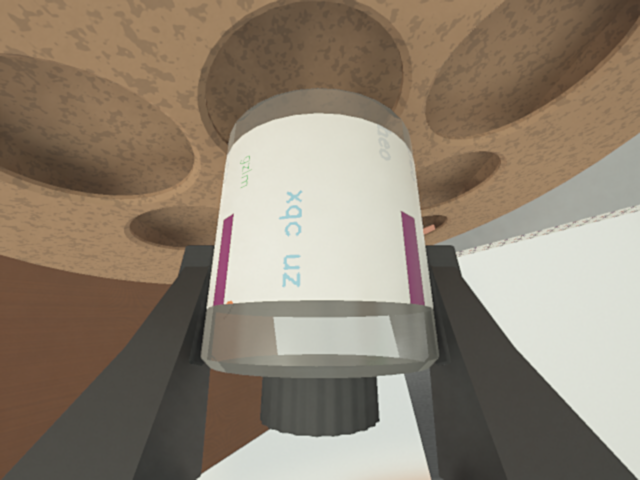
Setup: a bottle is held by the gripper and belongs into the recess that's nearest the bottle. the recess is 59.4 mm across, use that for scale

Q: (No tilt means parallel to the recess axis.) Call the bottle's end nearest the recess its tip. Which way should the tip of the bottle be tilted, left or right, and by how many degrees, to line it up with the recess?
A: Left, 10 degrees
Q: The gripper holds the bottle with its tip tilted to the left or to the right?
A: The tip is tilted to the right.
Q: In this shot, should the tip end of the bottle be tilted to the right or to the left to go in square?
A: It should be tilted to the left.
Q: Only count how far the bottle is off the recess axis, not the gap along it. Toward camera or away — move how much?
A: 8.8 mm toward the camera.
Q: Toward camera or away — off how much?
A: 8.8 mm away from the camera.
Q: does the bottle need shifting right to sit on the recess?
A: no
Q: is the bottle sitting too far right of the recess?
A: yes
